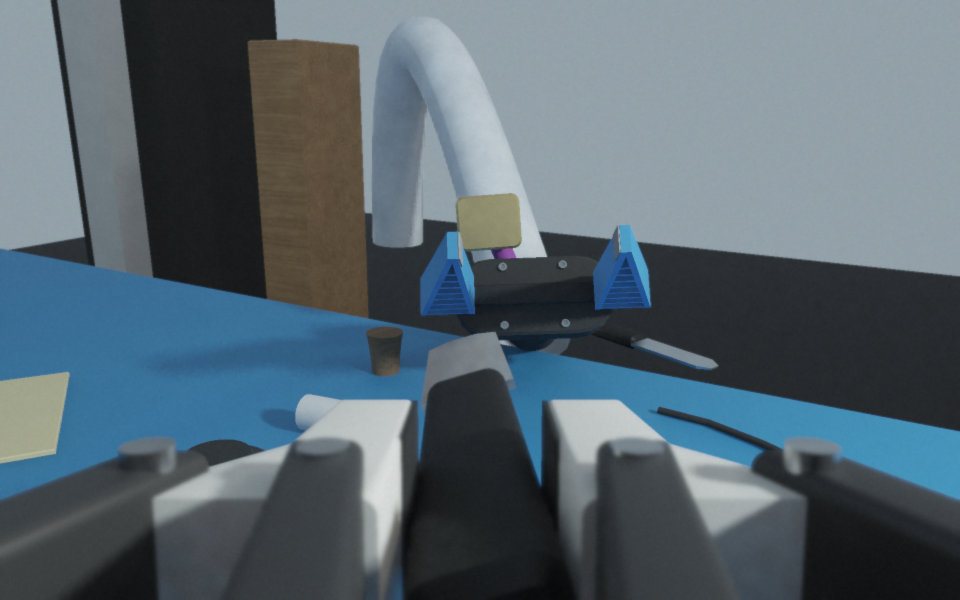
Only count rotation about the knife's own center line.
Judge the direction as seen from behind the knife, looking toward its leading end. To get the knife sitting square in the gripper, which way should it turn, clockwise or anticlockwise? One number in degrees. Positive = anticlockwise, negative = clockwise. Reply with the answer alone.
-15.9
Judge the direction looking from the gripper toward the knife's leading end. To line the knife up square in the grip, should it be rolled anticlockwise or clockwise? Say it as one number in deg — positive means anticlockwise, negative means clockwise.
-15.9
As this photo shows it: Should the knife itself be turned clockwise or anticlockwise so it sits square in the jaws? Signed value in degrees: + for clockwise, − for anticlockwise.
15.9
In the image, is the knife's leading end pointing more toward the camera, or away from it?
away
